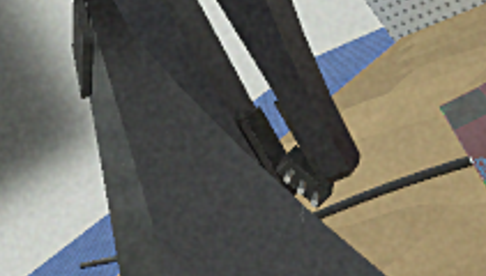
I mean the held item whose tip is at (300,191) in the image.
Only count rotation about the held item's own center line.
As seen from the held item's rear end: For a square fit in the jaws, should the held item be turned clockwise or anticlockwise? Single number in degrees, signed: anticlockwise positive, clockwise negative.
19.5
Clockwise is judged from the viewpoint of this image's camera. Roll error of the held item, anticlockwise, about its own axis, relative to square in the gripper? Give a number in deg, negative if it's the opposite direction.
19.5
